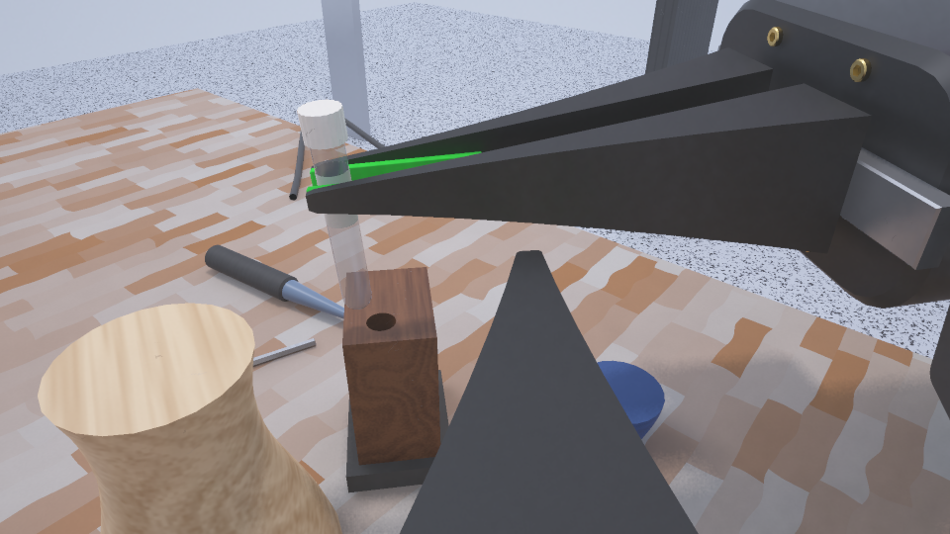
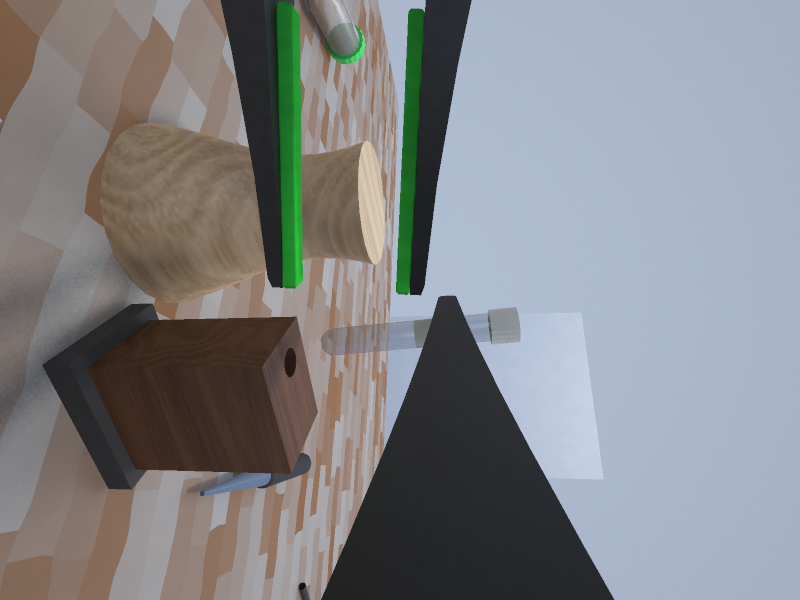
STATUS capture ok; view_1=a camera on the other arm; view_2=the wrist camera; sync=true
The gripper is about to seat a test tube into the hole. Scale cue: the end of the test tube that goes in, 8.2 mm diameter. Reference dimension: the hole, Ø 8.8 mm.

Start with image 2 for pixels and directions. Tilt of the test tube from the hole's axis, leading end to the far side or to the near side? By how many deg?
near side, 1°

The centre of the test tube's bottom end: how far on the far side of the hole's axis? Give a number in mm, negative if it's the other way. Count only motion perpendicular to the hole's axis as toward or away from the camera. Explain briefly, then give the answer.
Image 2: leading end at [321, 343], hole at [290, 362]
Image 1: leading end at [359, 306], hole at [381, 321]
Let g be the gap along the axis, d the offset away from image 2's camera, and s the offset downward in image 2
s ≈ -5.7 mm
In image 2 it looks 9.0 mm out along the axis: 0.92 g + 0.39 d + 0.01 s = 9.0
In image 1 it looks -5.7 mm across the axis (right is positive): -0.81 d + 0.58 s = -5.7
Solving: g = 8.6 mm, d = 3.0 mm
Final answer: 3.0

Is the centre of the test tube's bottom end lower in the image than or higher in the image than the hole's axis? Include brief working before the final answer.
Leading end at [321, 343], hole at [290, 362]
Gap along the axis ≈ 8.6 mm
Pushed straight in, it lands at [294, 343]
Its miss has a component of 19.0 px toward the top of the picture
Scale that way ≈ 3.34 px/mm
Offset = 19.0 / 3.34 = 5.7 mm
Final answer: higher

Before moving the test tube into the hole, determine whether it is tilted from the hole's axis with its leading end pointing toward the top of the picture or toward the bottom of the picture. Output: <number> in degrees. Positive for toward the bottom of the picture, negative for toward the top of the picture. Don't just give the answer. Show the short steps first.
Leading end at [321, 343]
50 mm back along its center line: [487, 327]
If it were straight, that would be at [489, 340]
The difference has a component of 13.4 px toward the top of the picture
At about 3.46 px/mm, that's 13.4 / 3.46 = 3.9 mm
Its back end leans asin(3.9 / 50) = 4° that way, so its leading end points toward the bottom of the picture
Final answer: 4

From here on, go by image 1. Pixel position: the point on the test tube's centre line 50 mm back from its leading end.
[326, 142]

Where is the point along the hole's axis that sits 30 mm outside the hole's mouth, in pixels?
[372, 233]

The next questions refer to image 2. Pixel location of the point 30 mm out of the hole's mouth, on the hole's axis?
[389, 361]

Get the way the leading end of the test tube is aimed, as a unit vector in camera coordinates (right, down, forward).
[-0.99, 0.10, 0.11]

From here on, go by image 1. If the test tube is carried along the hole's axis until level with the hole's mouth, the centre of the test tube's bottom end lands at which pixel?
[362, 329]
